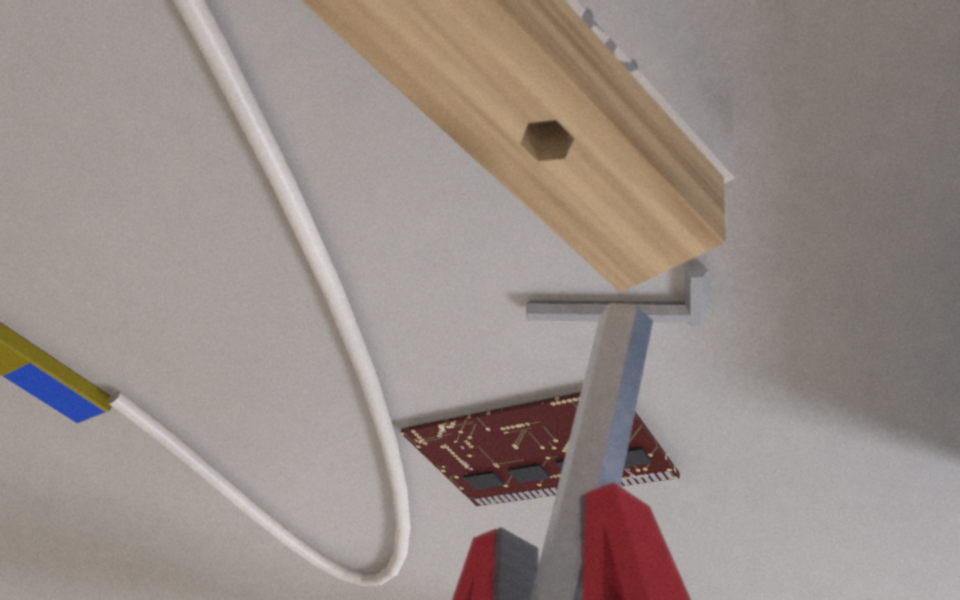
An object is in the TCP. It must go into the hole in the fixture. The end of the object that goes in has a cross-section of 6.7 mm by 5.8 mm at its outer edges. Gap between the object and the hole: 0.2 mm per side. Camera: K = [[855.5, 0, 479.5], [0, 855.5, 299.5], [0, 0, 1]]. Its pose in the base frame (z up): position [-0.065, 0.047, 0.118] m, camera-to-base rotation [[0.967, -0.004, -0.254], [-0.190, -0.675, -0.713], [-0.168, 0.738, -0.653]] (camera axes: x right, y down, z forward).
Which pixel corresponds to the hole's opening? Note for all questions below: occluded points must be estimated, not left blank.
[546, 141]

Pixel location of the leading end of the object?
[626, 316]

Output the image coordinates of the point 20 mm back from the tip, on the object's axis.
[594, 458]

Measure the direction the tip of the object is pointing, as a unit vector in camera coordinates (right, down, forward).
[0.27, -0.78, 0.56]

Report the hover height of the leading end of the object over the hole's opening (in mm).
17.1

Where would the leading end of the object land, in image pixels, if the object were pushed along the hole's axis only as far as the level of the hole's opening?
[633, 223]

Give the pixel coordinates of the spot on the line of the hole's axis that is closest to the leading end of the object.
[529, 232]

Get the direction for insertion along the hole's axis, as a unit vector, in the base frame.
[0.00, 0.00, -1.00]

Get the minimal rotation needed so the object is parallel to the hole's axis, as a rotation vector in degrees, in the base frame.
[-4, 7, 0]

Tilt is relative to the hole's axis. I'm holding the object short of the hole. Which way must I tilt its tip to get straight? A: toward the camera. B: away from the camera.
B

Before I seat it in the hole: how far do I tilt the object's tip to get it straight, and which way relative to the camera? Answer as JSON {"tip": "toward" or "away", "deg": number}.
{"tip": "away", "deg": 6}

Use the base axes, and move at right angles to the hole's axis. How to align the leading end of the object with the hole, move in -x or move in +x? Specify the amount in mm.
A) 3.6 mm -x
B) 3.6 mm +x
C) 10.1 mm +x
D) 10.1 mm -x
D

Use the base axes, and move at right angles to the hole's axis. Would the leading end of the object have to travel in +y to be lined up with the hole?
yes

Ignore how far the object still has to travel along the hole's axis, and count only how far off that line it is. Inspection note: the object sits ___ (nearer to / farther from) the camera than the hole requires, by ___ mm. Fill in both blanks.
Farther from, 12.4 mm

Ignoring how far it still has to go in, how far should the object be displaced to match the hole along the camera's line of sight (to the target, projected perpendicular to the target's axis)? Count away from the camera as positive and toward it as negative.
-12.4 mm

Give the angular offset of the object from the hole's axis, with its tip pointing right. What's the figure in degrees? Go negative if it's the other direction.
6
